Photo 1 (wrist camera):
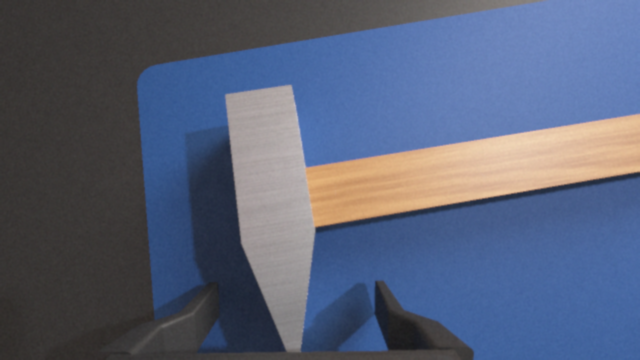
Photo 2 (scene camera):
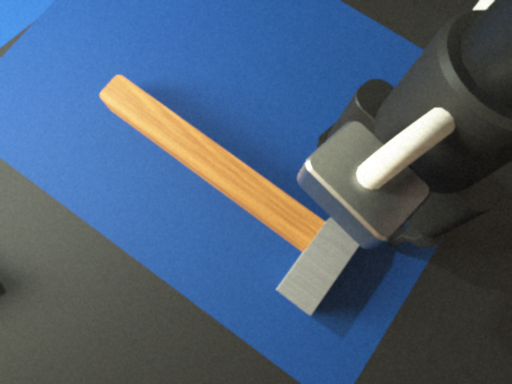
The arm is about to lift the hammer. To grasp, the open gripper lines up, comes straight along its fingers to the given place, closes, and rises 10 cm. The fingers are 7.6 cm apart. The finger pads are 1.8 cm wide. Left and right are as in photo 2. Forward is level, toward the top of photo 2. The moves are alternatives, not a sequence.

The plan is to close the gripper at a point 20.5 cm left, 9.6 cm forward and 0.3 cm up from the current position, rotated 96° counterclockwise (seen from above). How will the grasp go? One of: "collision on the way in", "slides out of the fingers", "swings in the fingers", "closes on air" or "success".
swings in the fingers

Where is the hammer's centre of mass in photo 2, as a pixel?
(313, 242)

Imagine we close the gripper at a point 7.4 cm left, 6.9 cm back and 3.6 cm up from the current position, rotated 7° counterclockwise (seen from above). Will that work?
No.
